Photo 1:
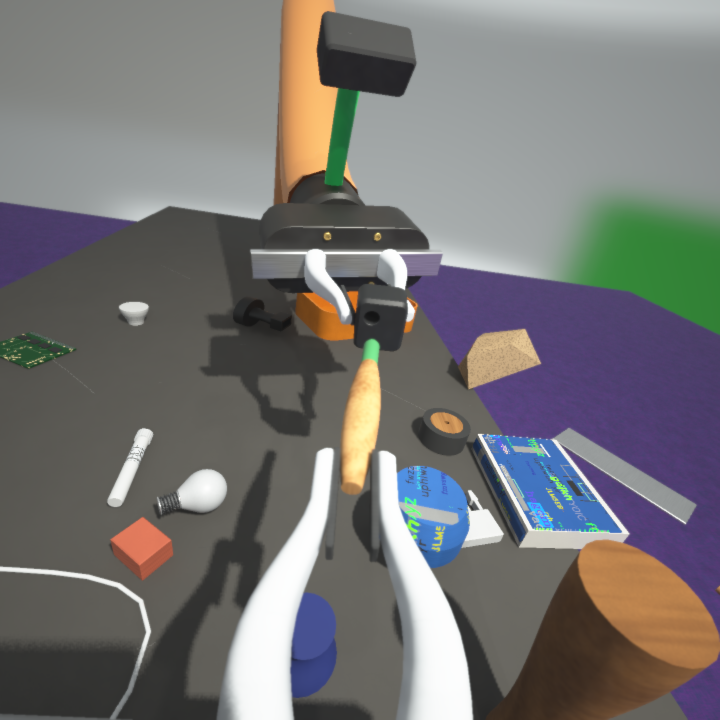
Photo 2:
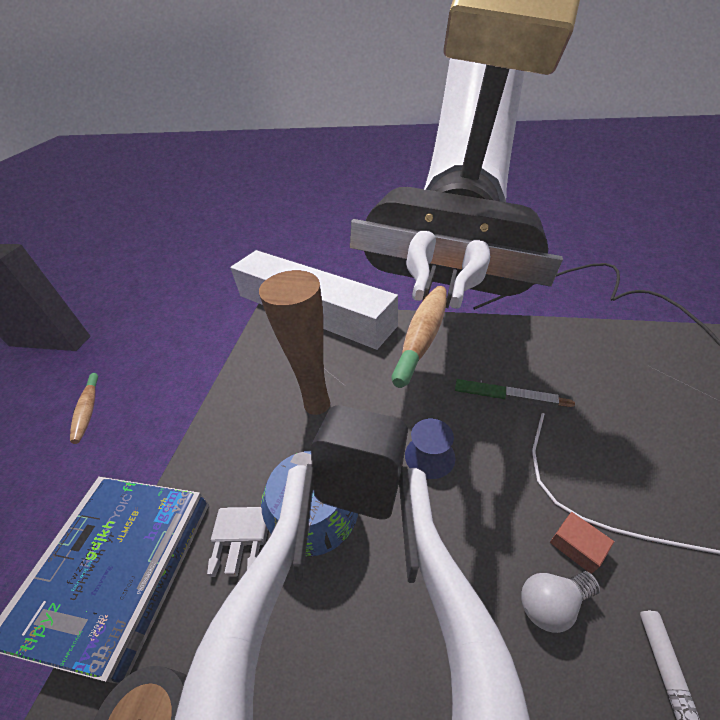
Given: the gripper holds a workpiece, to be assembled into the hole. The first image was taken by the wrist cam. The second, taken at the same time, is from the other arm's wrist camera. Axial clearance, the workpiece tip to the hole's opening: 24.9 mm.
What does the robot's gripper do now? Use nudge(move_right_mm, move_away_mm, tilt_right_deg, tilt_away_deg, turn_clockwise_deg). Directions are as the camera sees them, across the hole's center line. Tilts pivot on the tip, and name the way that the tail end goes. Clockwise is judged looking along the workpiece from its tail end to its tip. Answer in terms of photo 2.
nudge(0.2, 2.1, -4, 2, 0)
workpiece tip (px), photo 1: (372, 343)
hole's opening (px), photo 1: (371, 318)
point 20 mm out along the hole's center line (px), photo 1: (371, 340)
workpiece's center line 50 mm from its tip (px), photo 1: (361, 420)
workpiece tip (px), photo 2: (398, 383)
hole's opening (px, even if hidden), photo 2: (382, 434)
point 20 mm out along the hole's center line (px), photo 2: (395, 395)
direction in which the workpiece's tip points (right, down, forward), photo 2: [-0.35, 0.58, -0.73]
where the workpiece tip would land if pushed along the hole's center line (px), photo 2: (383, 429)
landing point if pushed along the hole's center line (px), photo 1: (372, 314)

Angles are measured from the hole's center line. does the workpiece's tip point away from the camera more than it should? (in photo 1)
yes

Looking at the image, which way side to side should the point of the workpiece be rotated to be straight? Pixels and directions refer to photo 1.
Left

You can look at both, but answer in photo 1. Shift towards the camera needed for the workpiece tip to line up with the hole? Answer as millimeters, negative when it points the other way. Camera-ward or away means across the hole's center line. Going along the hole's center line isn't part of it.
-2.1

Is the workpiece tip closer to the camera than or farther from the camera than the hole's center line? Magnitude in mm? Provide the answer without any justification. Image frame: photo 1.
closer, 2.1 mm
